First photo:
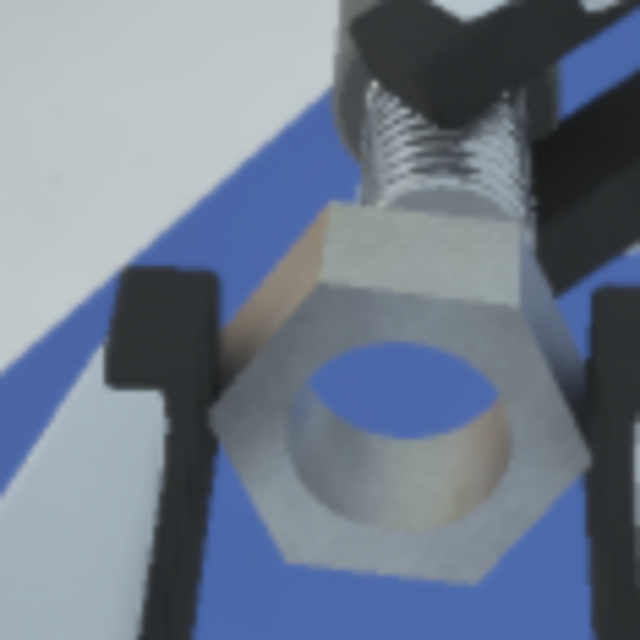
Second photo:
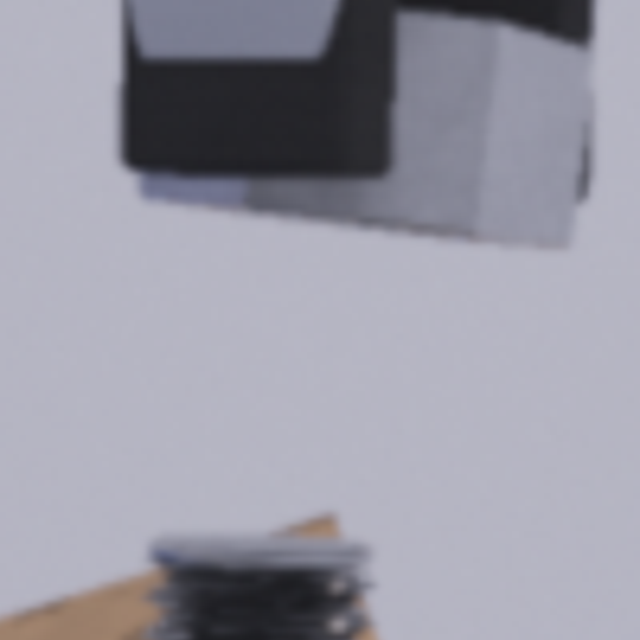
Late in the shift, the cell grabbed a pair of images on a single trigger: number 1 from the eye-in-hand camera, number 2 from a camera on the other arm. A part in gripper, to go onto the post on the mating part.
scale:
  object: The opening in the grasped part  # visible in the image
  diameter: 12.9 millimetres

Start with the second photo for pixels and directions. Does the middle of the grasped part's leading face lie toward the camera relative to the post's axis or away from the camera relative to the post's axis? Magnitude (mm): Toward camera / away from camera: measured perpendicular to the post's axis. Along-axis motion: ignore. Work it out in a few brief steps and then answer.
The second photo: leading end at (354, 225), post at (260, 541)
The first photo: leading end at (406, 349), post at (444, 254)
Let g be the gap along the axis, d the offset away from the second photo's camera, and s the offset to the right in the second photo
s ≈ 4.2 mm
In the second photo it looks 16.1 mm out along the axis: 1.0 g + 0.07 d = 16.1
In the first photo it looks -2.2 mm across the axis (right is positive): -0.92 d - 0.39 s = -2.2
Solving: g = 16.1 mm, d = 0.6 mm
=> away, 0.6 mm
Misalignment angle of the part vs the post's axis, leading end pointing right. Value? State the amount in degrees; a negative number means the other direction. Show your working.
Leading end at (354, 225)
10 mm back along its center line: (377, 29)
If it were straight, that would be at (359, 28)
The difference has a component of 17.8 px right
At about 19.75 px/mm, that's 17.8 / 19.75 = 0.9 mm
Its rear end leans asin(0.9 / 10) = 5° that way, so its leading end points left
=> -5
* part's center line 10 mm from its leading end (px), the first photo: (399, 437)
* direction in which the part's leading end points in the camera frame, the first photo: [0.01, -0.36, 0.93]
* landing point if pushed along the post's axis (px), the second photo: (344, 543)
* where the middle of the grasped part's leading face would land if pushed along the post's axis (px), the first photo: (411, 207)
